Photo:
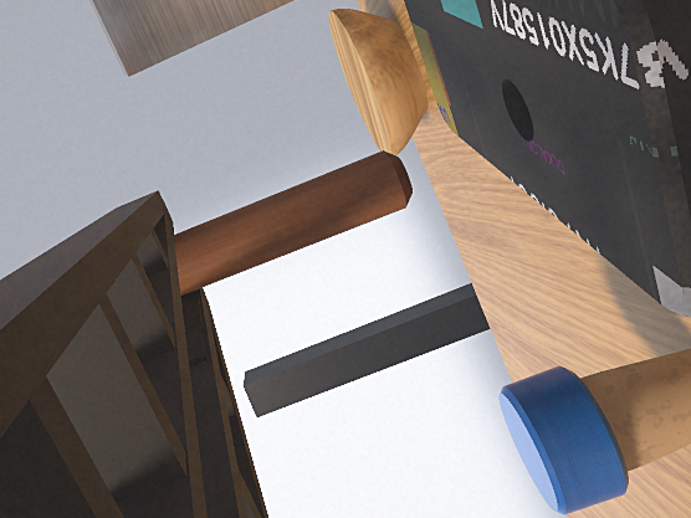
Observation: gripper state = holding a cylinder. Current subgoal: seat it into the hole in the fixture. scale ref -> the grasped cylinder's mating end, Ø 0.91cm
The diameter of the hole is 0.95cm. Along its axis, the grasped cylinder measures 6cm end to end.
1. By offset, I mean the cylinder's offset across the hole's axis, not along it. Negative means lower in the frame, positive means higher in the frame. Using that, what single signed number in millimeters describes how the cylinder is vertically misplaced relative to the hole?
-2.3 mm
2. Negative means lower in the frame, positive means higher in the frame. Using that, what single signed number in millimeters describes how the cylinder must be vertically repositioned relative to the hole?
+2.3 mm
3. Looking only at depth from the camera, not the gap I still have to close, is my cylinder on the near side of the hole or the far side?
It's on the far side.
